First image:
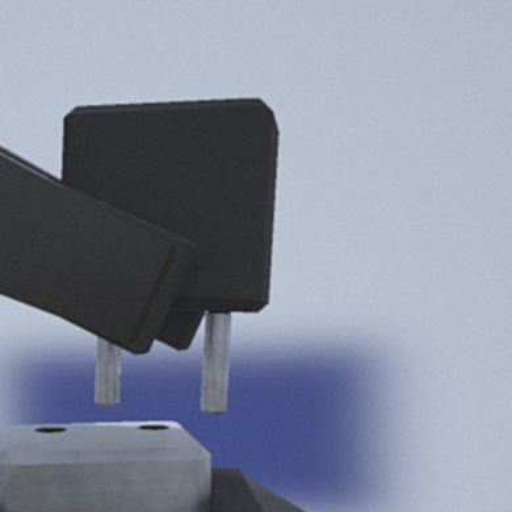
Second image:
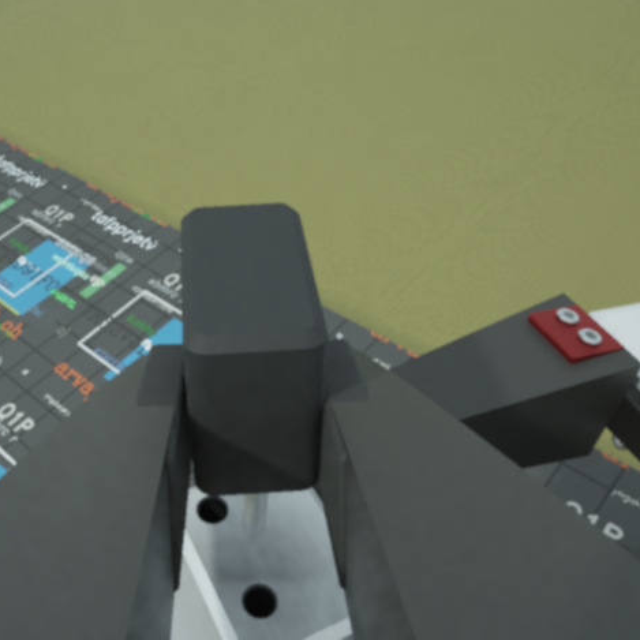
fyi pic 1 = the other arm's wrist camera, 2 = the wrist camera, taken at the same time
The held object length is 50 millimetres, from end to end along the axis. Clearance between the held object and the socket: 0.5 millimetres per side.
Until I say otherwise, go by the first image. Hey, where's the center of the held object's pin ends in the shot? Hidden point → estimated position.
(158, 408)
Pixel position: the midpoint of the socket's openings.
(102, 428)
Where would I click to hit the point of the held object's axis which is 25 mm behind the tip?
(165, 264)
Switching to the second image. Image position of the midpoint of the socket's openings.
(234, 553)
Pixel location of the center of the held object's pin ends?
(250, 480)
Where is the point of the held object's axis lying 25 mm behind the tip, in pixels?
(249, 383)
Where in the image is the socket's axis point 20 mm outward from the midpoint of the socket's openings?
(238, 483)
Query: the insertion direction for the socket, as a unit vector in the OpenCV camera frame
[-0.01, 0.79, 0.61]
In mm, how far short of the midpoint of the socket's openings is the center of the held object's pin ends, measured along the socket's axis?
4.7 mm
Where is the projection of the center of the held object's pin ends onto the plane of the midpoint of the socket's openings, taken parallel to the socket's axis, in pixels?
(249, 495)
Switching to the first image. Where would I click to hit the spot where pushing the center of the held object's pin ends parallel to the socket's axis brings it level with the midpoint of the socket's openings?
(158, 435)
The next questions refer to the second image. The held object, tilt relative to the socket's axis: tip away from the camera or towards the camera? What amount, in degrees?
2° towards
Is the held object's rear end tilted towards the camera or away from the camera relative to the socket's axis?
Away
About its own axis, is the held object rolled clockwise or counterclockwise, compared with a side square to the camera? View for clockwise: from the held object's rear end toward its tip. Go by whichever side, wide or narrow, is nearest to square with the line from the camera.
Counterclockwise
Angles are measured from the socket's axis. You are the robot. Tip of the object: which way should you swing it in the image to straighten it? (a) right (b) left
b
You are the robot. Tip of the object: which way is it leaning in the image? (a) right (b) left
a
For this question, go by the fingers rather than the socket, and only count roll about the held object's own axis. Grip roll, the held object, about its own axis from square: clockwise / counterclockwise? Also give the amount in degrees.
3° counterclockwise
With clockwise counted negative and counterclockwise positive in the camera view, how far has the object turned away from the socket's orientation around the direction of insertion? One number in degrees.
-22°
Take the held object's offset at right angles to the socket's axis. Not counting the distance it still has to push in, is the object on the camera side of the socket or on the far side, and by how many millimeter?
On the far side, 11.8 mm.
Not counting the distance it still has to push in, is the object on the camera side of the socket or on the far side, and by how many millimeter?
On the far side, 11.8 mm.
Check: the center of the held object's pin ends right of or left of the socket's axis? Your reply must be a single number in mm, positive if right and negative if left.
+2.0
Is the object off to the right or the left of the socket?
It's off to the right.
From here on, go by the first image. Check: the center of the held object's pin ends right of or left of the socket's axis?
Right
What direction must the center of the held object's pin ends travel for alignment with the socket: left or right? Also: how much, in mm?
10.1 mm left
